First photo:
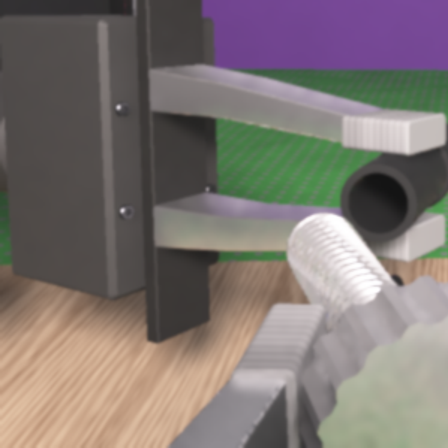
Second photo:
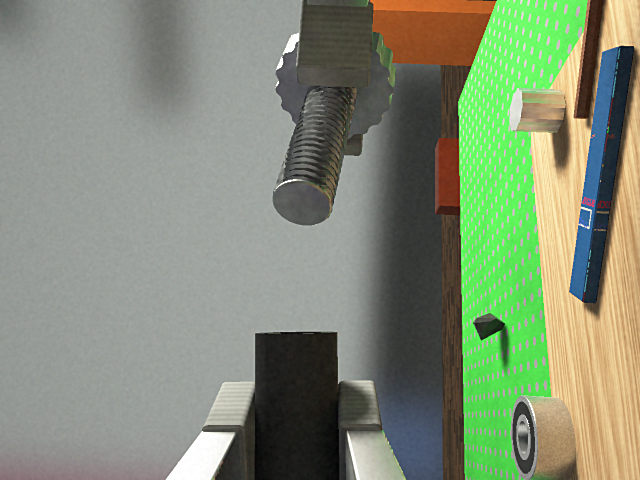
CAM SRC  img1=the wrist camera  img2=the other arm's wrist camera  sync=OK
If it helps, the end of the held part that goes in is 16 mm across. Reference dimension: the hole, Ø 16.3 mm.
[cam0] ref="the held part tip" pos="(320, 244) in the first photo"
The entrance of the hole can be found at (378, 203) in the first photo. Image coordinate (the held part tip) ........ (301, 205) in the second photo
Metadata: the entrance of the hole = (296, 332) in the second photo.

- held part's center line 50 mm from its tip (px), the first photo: (399, 366)
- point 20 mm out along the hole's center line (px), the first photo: (354, 223)
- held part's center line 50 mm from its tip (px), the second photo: (331, 98)
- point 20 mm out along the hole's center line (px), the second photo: (295, 254)
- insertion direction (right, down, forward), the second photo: [0.01, 0.99, -0.14]
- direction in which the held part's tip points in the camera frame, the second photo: [-0.16, 0.72, -0.67]
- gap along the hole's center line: 32.0 mm
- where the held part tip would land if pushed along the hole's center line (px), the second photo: (302, 332)
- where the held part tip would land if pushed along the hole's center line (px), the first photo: (363, 209)

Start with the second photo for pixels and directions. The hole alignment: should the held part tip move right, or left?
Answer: left

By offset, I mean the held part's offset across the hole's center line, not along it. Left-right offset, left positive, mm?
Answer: -1.6 mm

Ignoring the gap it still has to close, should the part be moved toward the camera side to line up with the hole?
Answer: No

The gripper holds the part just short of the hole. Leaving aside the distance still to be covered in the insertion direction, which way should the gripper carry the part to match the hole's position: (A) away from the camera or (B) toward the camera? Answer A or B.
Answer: A

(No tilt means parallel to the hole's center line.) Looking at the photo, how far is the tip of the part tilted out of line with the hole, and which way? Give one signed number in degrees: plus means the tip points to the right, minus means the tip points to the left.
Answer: -11°

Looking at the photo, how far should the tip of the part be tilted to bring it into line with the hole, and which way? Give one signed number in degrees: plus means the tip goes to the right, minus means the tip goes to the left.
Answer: 11°

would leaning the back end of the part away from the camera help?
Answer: no

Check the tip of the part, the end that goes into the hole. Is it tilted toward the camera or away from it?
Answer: Toward the camera
